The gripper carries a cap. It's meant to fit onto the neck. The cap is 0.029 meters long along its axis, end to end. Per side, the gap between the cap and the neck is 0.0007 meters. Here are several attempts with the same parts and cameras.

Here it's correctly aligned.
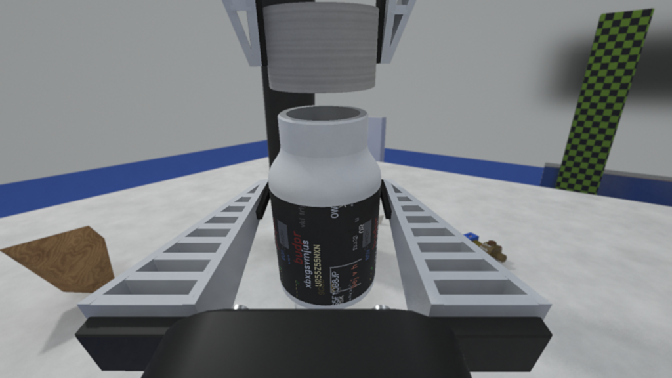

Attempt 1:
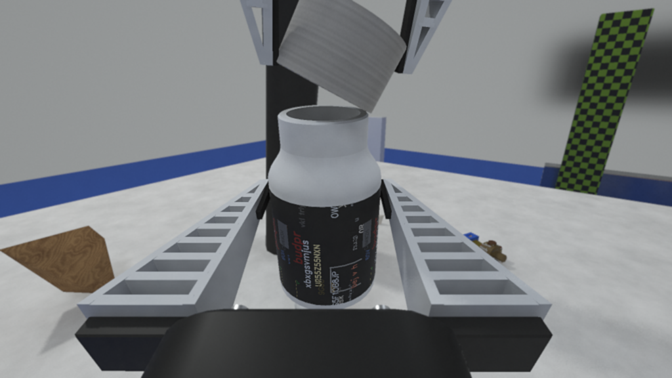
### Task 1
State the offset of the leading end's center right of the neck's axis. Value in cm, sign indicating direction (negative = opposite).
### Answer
0.1
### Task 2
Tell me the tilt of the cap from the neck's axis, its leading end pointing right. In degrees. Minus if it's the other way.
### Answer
-28
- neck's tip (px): (323, 112)

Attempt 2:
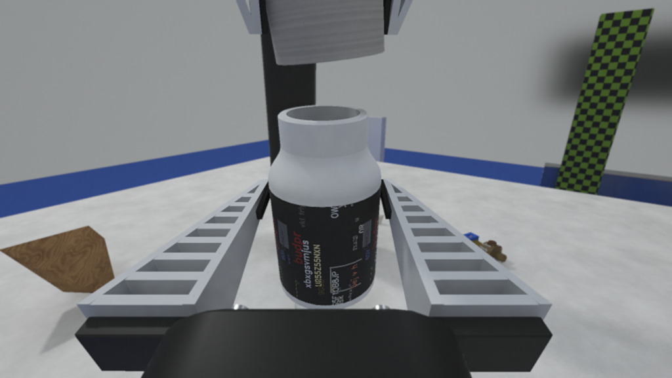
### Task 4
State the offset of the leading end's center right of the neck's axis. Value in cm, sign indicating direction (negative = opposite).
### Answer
0.4
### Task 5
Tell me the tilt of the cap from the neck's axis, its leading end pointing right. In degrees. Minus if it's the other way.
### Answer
6
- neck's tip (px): (323, 112)

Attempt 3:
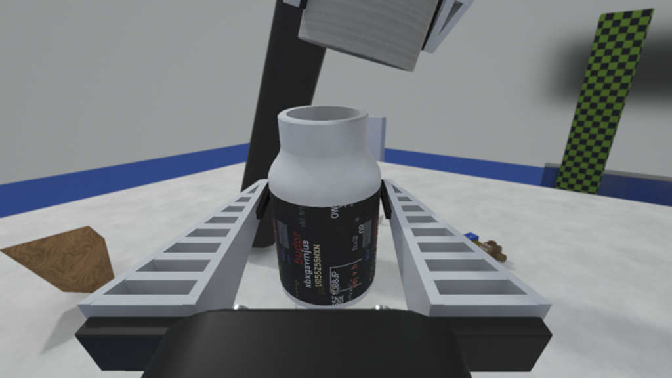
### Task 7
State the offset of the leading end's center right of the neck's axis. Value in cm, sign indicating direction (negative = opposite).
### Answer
1.4
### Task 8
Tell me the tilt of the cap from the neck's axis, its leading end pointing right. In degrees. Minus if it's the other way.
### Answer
-16
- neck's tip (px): (323, 112)

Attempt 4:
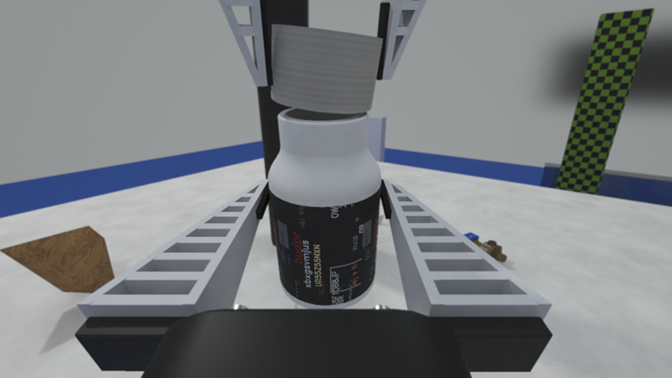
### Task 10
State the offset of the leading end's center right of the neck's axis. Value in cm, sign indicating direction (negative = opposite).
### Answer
-0.1
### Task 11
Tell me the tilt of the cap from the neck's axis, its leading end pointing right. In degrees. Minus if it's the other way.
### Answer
-7
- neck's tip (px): (323, 112)

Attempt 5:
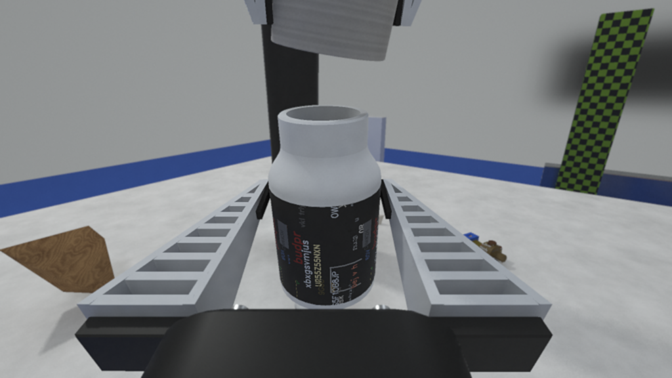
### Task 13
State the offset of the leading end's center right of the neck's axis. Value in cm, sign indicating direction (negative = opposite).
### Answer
0.3
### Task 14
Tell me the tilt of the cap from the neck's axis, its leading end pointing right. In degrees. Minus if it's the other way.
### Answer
-9
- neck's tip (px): (323, 112)

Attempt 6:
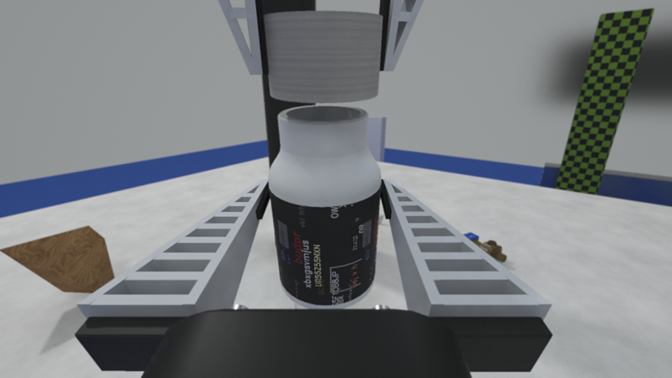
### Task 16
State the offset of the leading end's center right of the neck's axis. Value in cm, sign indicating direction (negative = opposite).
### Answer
0.1
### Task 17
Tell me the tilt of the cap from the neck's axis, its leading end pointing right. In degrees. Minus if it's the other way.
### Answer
0
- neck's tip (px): (323, 112)

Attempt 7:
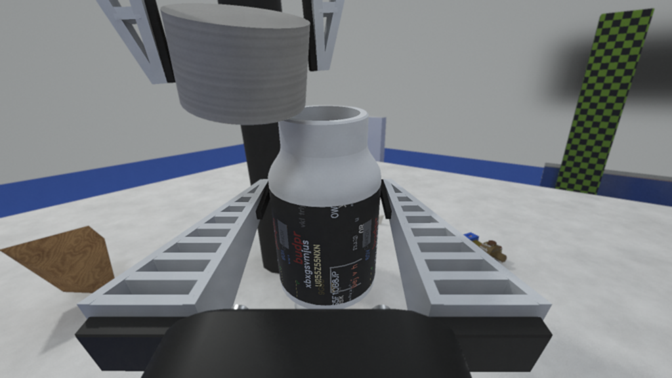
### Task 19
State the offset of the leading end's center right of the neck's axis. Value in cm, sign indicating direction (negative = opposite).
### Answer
-3.2
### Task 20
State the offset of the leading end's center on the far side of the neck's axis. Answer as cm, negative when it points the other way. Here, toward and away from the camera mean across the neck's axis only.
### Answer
-1.4
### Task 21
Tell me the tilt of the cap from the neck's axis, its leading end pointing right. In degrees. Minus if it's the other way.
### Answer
-5
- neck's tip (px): (323, 112)
